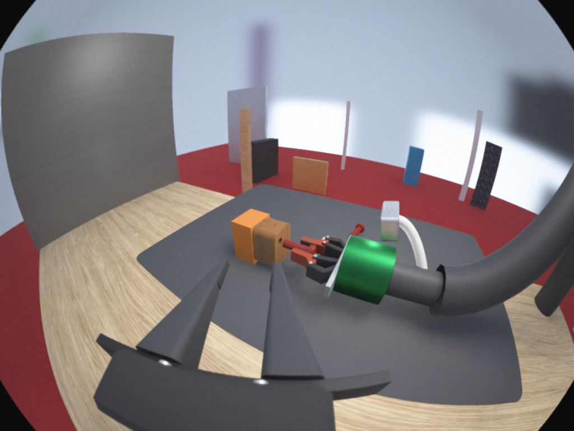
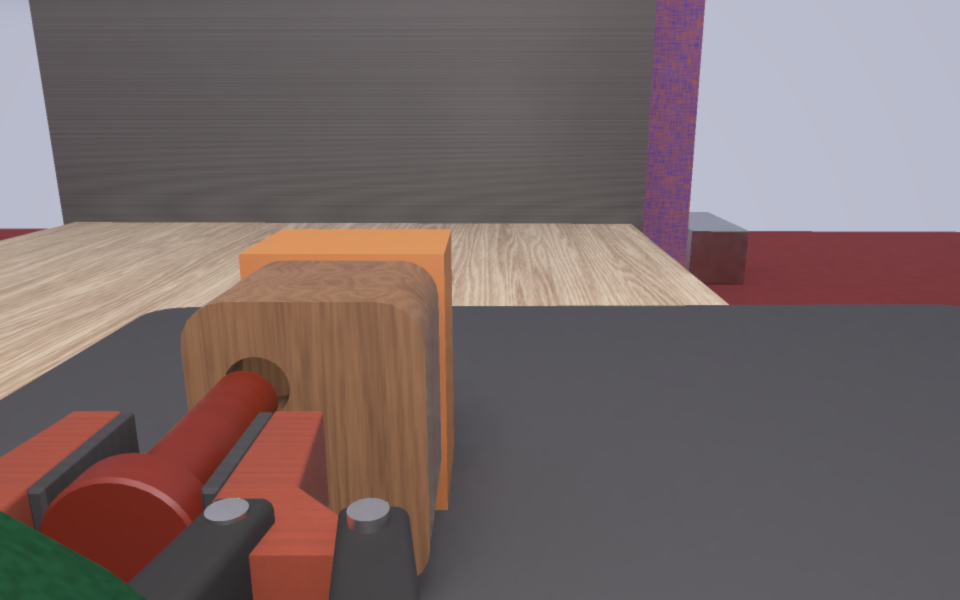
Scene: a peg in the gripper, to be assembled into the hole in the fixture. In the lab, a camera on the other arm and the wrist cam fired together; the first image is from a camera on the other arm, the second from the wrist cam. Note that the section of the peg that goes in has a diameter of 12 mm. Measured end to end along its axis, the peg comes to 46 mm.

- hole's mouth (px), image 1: (279, 241)
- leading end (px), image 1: (284, 243)
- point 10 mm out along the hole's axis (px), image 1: (286, 244)
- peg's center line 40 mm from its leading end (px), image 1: (310, 251)
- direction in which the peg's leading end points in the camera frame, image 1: [-0.88, -0.25, 0.41]
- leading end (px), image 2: (245, 401)
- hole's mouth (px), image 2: (256, 388)
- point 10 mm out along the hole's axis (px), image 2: (239, 409)
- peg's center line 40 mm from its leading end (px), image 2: (141, 525)
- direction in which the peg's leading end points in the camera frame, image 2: [0.00, -0.26, 0.97]
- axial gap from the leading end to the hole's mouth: 7.0 mm
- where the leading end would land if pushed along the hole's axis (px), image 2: (257, 386)
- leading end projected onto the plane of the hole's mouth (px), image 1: (280, 241)
